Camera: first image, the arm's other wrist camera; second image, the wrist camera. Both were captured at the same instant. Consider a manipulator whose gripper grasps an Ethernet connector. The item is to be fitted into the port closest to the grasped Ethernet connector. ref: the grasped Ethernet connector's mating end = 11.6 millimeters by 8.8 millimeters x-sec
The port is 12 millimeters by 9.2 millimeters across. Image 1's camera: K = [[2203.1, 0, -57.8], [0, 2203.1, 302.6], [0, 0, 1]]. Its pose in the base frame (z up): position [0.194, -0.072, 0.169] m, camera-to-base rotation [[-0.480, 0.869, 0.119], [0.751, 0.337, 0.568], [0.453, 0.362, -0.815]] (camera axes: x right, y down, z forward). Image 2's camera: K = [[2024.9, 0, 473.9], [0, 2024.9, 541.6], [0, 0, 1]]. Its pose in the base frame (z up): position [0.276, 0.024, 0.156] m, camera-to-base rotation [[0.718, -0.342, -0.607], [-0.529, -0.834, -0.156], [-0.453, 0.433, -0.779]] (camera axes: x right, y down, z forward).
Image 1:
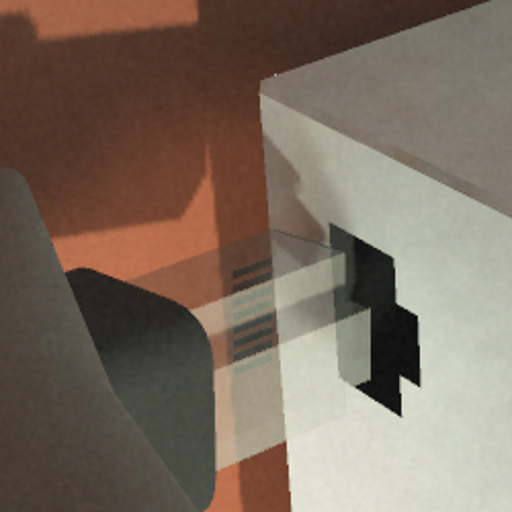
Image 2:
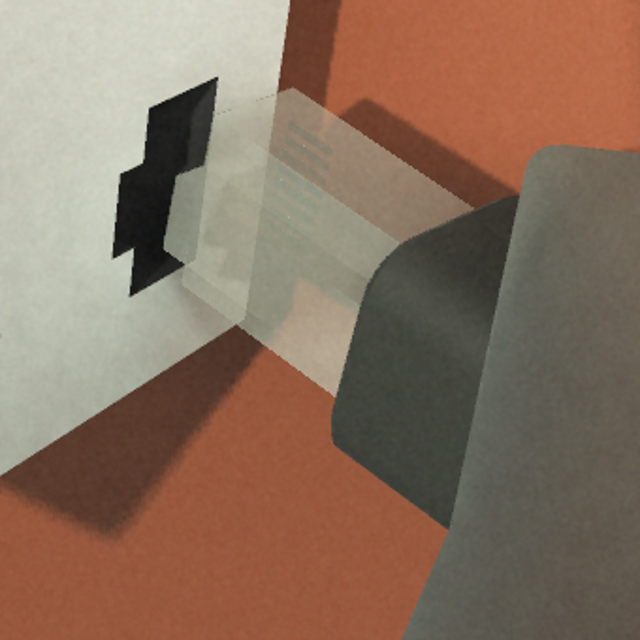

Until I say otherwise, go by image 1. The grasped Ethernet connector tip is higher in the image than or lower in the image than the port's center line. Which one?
Higher

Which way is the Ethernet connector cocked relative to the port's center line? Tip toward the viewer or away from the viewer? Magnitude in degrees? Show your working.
Tip at [311, 320]
10 mm back along its center line: [201, 363]
If it were straight, that would be at [185, 370]
The difference has a component of 14.1 px toward the viewer
At about 6.74 px/mm, that's 14.1 / 6.74 = 2.1 mm
Its rear end leans asin(2.1 / 10) = 12° that way, so its tip points away from the viewer
Answer: Away, 12°

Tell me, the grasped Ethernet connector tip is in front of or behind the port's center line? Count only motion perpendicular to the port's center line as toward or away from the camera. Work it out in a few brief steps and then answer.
Image 1: tip at [311, 320], port at [365, 319]
Image 2: tip at [233, 184], port at [173, 187]
Let g be the gap along the axis, d the offset away from image 1's camera, and s the offset downward in image 1
s ≈ -1.3 mm
In image 1 it looks 3.3 mm out along the axis: 0.86 g + 0.5 d = 3.3
In image 2 it looks -1.5 mm across the axis (down is positive): -0.9 d - 0.44 s = -1.5
Solving: g = 2.5 mm, d = 2.3 mm
Answer: Behind

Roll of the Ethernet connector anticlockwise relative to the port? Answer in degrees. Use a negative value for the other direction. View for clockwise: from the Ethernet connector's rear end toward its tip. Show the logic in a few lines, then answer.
Across its tip, its midline runs from [311, 238] to [312, 399]
Matched to the port, that would run from [314, 240] to [309, 397]
So it's rolled about 3° anticlockwise
Answer: 3
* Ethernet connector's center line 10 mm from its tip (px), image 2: [358, 272]
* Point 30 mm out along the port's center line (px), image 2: [634, 381]
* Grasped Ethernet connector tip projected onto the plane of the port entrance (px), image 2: [199, 170]
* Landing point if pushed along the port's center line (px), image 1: [341, 308]

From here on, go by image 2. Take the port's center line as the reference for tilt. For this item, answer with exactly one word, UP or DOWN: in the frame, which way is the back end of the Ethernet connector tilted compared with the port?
DOWN
